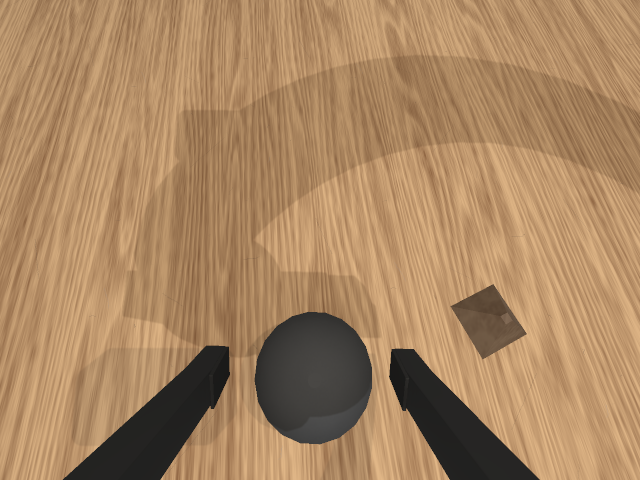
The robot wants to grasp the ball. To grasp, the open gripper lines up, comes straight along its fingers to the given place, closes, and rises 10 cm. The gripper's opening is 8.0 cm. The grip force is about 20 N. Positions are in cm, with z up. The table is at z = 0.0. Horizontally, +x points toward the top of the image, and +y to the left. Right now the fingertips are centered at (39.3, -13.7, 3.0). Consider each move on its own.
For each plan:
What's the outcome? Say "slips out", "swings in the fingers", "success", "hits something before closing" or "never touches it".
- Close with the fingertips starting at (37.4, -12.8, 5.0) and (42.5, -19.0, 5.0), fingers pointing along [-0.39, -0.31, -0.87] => hits something before closing
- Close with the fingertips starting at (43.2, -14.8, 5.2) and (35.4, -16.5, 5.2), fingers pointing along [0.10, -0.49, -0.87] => slips out
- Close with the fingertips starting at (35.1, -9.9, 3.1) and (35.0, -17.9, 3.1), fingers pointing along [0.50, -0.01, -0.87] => never touches it
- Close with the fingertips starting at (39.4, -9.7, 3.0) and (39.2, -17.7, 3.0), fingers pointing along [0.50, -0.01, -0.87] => success
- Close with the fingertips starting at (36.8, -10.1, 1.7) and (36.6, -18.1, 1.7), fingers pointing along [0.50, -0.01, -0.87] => slips out
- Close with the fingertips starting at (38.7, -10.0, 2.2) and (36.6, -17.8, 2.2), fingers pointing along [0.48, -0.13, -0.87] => success
